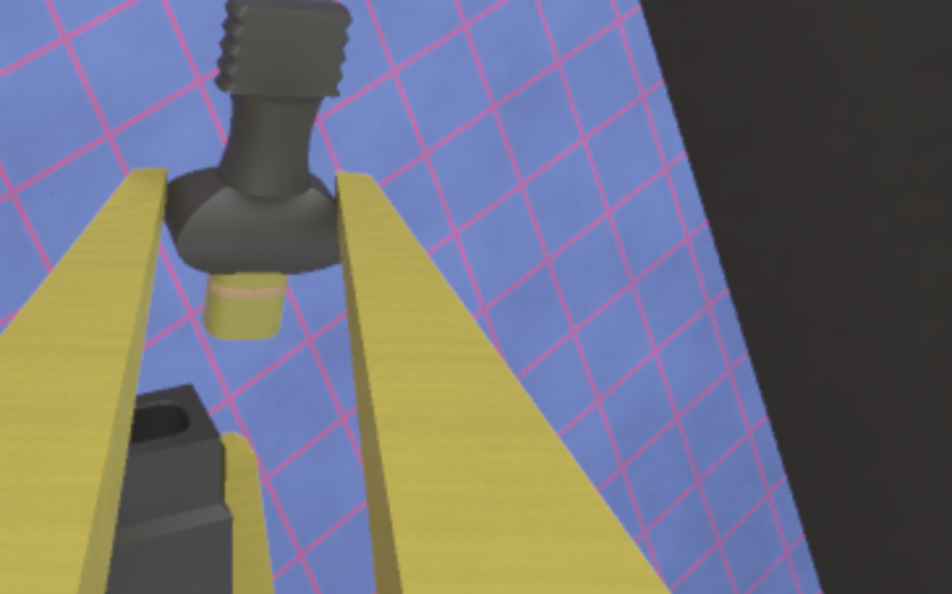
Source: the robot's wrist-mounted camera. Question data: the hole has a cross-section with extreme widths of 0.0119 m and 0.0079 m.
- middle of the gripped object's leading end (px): (240,326)
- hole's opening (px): (148,421)
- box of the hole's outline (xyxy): [107, 401, 189, 442]
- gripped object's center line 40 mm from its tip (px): (280,69)
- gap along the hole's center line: 15 mm
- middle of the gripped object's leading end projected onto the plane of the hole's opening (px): (238,416)

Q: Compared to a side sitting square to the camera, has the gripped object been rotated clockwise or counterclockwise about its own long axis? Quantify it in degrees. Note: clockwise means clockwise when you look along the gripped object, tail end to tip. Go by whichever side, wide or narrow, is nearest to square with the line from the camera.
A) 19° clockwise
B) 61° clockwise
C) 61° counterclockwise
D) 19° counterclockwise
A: D

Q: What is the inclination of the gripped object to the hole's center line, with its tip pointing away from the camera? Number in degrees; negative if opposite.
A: -1

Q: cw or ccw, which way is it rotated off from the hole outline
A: cw

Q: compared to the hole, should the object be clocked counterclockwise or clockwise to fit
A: counterclockwise

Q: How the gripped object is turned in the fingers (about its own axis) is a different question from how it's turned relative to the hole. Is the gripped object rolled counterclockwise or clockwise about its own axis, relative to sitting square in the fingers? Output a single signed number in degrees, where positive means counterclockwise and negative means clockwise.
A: 16

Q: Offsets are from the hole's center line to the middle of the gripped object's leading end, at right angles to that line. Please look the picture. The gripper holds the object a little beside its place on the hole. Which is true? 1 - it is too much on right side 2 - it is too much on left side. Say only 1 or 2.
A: 1

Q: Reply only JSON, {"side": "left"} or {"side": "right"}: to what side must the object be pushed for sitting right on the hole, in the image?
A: {"side": "left"}

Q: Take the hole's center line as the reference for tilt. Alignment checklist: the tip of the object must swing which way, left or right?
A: right

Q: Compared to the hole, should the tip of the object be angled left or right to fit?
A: Right.

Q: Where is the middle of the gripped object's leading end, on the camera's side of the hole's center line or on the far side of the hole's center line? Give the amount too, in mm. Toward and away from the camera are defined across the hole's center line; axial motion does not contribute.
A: far side, 1 mm
